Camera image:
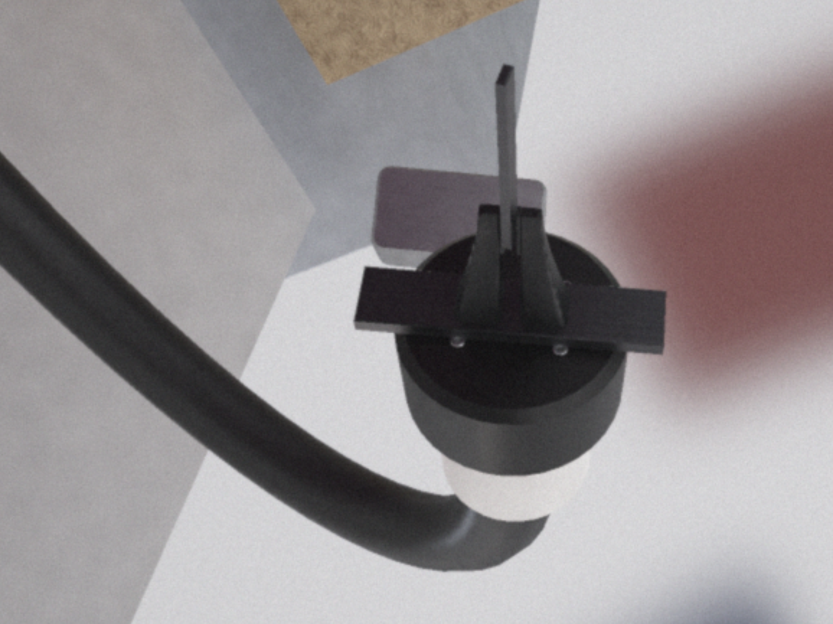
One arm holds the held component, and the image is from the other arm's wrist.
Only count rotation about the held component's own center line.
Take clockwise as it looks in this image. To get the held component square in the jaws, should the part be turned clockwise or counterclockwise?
counterclockwise

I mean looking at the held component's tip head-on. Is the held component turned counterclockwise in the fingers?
no
